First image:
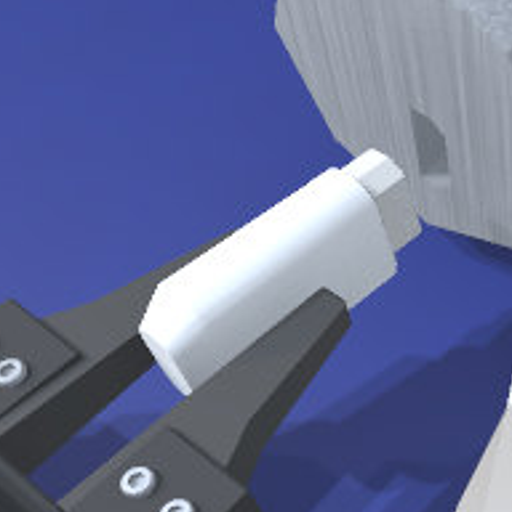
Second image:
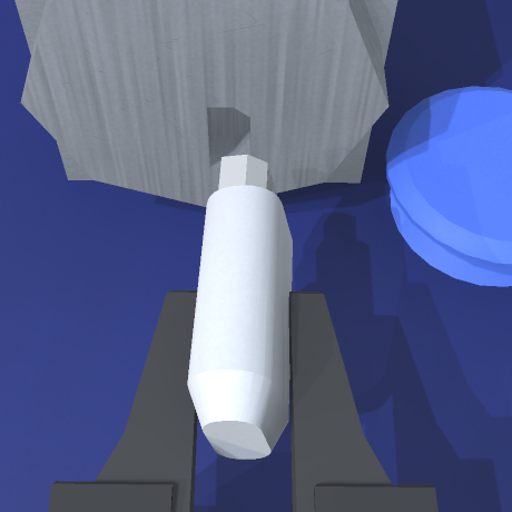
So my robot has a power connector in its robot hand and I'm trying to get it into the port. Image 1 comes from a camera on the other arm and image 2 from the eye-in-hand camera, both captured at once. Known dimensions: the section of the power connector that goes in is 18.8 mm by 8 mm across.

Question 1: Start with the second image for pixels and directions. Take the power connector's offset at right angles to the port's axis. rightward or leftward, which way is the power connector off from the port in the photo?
rightward
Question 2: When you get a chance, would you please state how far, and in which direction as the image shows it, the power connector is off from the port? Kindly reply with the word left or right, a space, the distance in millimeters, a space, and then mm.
right 4.9 mm
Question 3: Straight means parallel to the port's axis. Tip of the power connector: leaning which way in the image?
Right
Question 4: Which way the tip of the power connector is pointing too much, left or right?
It points too much to the right.
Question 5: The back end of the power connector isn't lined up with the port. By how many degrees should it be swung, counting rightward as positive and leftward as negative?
+2.7°
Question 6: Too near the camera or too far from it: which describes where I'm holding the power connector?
Too near the camera.
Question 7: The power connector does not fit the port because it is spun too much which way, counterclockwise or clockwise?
counterclockwise
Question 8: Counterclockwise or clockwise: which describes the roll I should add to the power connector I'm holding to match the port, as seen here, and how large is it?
Clockwise, 12.3°.
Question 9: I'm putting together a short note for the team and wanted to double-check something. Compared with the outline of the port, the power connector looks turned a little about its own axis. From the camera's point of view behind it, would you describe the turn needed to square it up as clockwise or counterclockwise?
Clockwise
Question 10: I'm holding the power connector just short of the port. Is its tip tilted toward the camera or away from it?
Away from the camera.
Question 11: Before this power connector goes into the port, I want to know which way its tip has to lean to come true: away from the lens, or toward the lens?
Toward the lens
